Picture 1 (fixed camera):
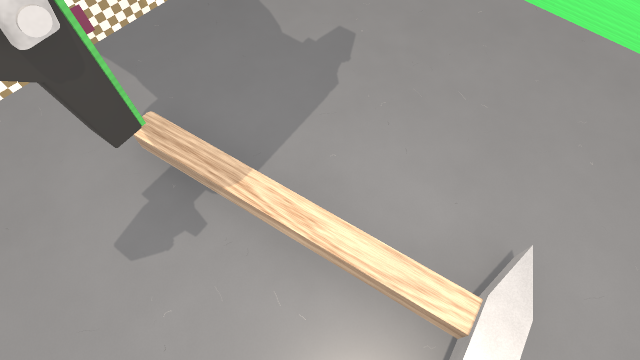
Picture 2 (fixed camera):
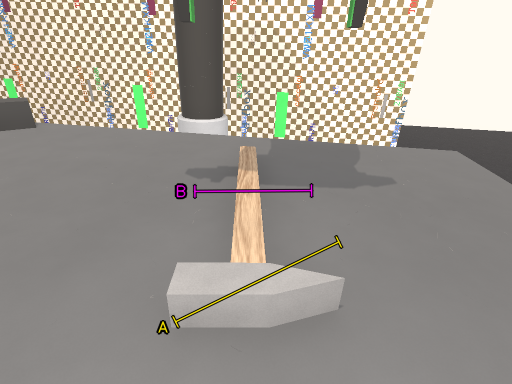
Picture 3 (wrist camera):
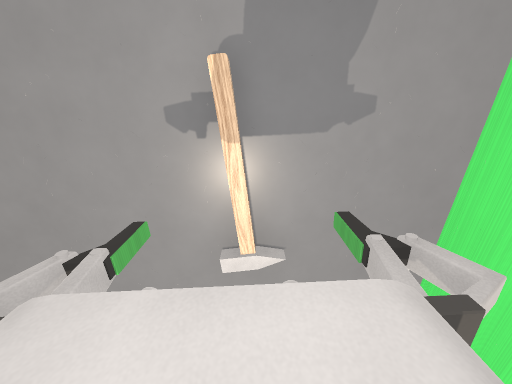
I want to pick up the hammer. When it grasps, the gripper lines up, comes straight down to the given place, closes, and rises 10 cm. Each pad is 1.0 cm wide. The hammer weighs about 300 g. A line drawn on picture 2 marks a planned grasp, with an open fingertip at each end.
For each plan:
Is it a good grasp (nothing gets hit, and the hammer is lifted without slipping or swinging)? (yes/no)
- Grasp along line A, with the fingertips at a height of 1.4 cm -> yes
